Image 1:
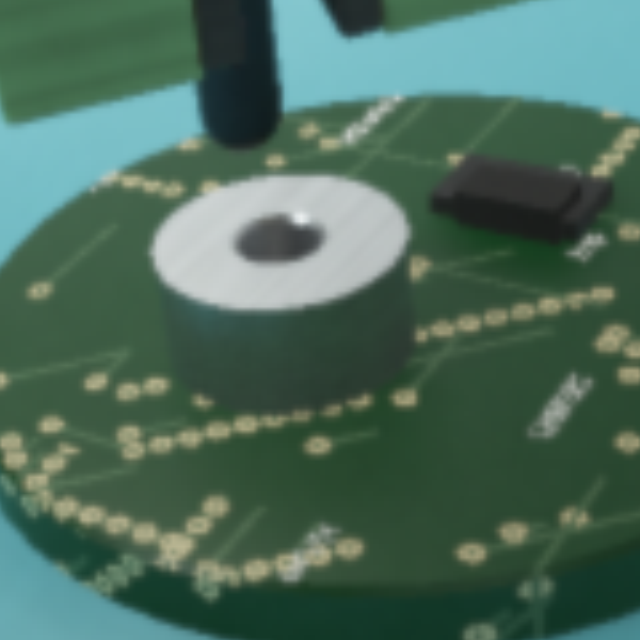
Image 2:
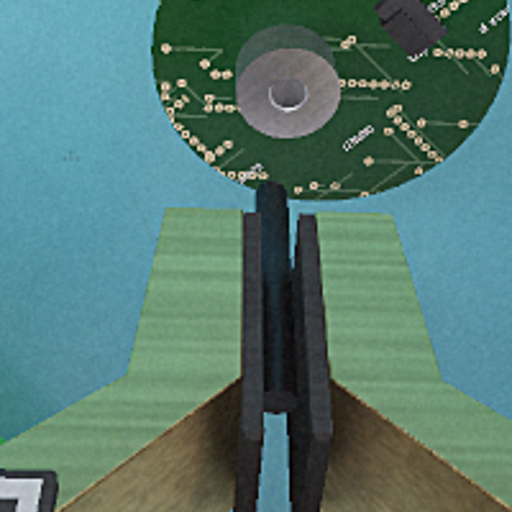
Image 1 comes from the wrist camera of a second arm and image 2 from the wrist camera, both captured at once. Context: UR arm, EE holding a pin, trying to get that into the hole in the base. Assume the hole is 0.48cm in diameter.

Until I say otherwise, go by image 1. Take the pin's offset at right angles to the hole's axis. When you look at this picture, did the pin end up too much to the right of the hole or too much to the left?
left
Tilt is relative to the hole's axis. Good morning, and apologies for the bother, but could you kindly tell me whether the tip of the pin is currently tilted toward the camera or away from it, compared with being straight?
Away
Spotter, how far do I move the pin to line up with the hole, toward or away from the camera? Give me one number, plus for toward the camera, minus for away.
-7.6 mm
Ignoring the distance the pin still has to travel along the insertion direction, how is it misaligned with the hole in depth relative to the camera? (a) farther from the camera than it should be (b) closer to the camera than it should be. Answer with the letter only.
b
